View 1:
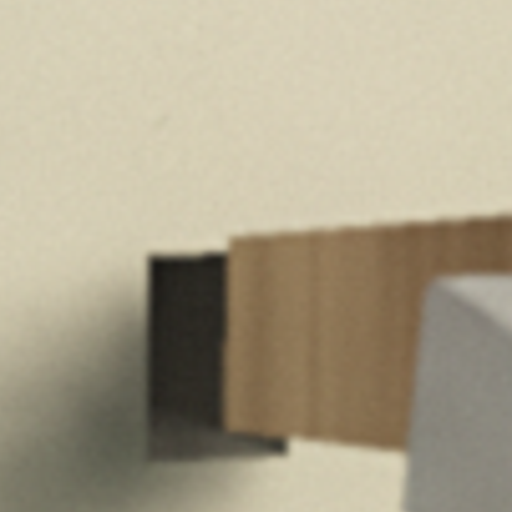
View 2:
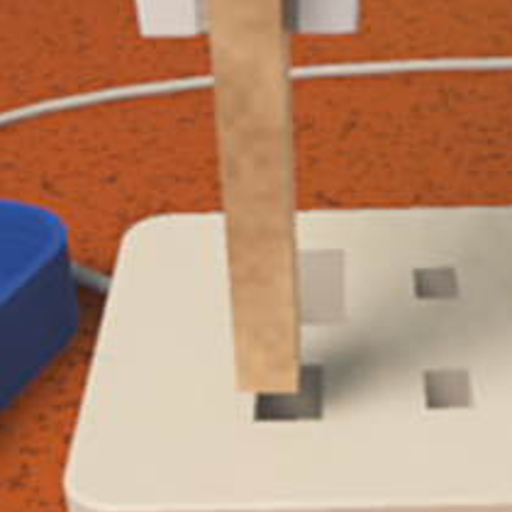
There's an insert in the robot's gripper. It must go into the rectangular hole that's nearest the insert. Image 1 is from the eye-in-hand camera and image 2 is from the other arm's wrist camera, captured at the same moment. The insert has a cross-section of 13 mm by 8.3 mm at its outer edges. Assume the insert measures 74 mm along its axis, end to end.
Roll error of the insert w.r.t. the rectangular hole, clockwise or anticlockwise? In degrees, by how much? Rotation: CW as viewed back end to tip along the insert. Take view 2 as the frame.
2° clockwise
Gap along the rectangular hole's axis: 6.5 mm
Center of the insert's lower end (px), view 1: (289, 332)
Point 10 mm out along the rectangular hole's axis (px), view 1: (272, 373)
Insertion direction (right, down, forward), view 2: [0.03, 0.84, 0.54]
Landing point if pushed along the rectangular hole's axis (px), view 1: (254, 322)
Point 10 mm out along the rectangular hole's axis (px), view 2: (286, 333)
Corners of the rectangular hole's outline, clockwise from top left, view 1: (147, 254), (292, 248), (289, 457), (145, 463)
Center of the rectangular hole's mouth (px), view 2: (288, 392)
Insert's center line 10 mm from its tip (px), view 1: (349, 333)
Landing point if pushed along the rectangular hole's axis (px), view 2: (271, 401)
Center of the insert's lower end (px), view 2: (269, 363)
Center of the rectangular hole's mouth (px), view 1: (218, 356)
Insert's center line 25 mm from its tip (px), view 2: (260, 213)
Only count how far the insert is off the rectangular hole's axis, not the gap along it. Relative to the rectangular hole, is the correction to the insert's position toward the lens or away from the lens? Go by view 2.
Away from the lens
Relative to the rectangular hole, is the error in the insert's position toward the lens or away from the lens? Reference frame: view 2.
Toward the lens
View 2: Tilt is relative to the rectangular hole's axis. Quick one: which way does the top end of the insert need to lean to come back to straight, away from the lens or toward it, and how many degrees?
Away from the lens, 5°
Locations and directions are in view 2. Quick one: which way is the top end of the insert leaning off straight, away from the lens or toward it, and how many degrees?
Toward the lens, 5°
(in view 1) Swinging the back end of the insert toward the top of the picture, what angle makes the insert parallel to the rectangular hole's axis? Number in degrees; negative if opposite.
-5
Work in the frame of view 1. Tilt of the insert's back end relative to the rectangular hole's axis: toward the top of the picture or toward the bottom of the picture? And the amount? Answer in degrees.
5° up
